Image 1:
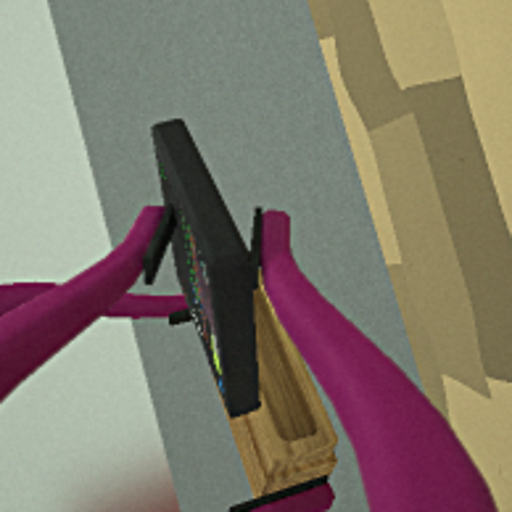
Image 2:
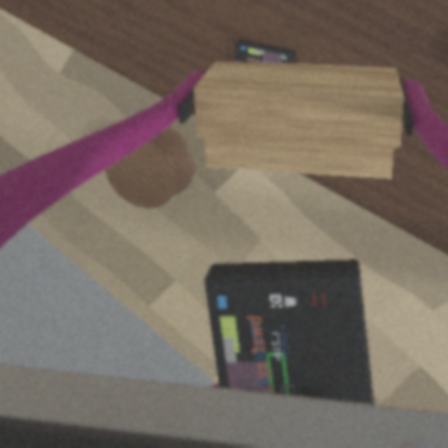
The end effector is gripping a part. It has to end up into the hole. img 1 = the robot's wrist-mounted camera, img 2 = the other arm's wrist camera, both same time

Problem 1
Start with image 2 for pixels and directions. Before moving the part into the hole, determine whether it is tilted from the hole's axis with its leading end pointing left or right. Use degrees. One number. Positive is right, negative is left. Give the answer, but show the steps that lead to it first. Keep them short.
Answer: Leading end at (281, 266)
30 mm back along its center line: (294, 373)
If it were straight, that would be at (282, 358)
The difference has a component of 12.6 px right
At about 3.75 px/mm, that's 12.6 / 3.75 = 3.4 mm
Its rear end leans asin(3.4 / 30) = 7° that way, so its leading end points left
Answer: -7
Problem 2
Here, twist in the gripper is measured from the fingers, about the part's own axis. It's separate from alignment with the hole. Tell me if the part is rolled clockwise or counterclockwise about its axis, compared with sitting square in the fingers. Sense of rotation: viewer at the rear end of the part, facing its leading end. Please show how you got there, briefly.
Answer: Across its leading end, its midline runs from (210, 269) to (355, 264)
Square in the fingers, that would run from (206, 289) to (349, 246)
So it's rolled about 24° counterclockwise
Answer: counterclockwise
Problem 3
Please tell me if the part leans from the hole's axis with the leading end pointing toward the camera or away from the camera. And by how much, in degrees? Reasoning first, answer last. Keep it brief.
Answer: Leading end at (281, 266)
30 mm back along its center line: (294, 373)
If it were straight, that would be at (282, 358)
The difference has a component of 17.5 px toward the camera
At about 3.7 px/mm, that's 17.5 / 3.7 = 4.7 mm
Its rear end leans asin(4.7 / 30) = 9° that way, so its leading end points away from the camera
Answer: away, 9°
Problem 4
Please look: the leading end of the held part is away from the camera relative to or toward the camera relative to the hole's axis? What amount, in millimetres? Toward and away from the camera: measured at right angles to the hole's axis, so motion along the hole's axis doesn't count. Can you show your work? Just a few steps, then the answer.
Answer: Image 2: leading end at (281, 266), hole at (300, 156)
Image 1: leading end at (214, 336), hole at (268, 353)
Let g be the gap along the axis, d the offset away from image 2's camera, and s the offset to the right in image 2
s ≈ -5.2 mm
In image 2 it looks 27.1 mm out along the axis: 0.85 g - 0.52 d - 0.01 s = 27.1
In image 1 it looks -12.3 mm across the axis (right is positive): 0.87 d - 0.5 s = -12.3
Solving: g = 21.3 mm, d = -17.1 mm
Answer: toward, 17.1 mm
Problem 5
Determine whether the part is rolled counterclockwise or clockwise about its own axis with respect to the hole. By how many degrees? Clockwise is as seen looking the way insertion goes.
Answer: 0°
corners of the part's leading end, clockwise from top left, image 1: (180, 276), (199, 270), (255, 408), (233, 416)
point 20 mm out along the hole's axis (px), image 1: (281, 310)
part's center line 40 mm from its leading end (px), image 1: (198, 208)
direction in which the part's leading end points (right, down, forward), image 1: [0.08, 0.79, 0.61]
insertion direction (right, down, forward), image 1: [-0.10, 0.74, 0.67]
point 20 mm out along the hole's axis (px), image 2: (300, 217)
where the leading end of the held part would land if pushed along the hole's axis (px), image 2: (280, 194)
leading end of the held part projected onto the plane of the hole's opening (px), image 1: (206, 381)
